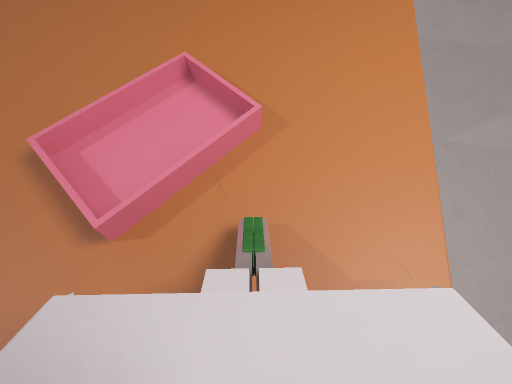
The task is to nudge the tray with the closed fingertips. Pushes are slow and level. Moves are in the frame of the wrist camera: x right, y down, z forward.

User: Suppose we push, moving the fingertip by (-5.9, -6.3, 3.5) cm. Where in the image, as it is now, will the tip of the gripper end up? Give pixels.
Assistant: (173, 137)

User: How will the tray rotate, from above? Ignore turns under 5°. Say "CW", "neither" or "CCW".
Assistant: CCW

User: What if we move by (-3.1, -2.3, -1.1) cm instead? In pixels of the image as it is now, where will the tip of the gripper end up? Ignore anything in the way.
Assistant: (199, 190)
